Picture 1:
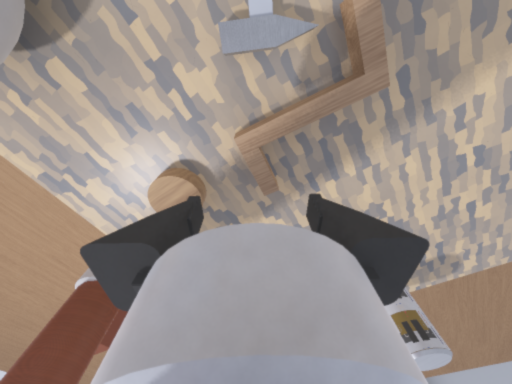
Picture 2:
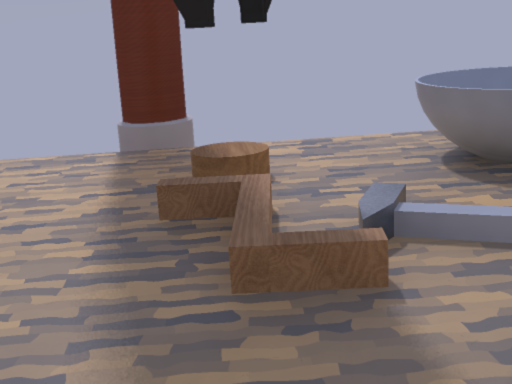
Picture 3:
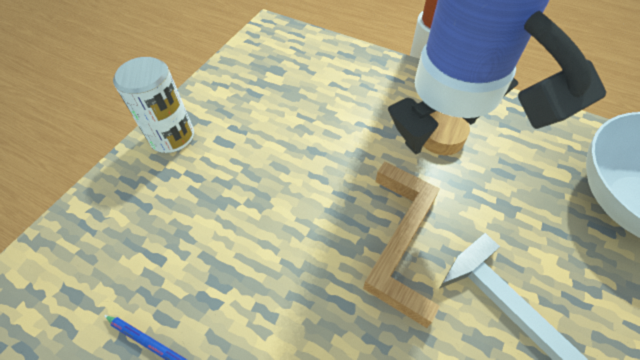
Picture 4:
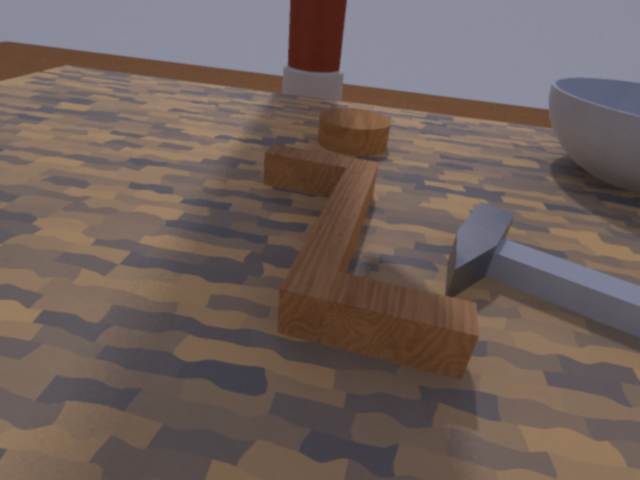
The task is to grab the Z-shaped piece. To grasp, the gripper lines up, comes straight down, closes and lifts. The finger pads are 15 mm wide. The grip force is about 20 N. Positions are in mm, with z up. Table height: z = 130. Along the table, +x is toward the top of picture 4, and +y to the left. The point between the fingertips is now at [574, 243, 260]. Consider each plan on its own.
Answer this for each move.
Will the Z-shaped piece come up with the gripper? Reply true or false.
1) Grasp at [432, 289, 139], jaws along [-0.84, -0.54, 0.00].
false
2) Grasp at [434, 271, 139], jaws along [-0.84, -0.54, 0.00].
false
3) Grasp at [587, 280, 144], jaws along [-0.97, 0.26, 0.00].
true
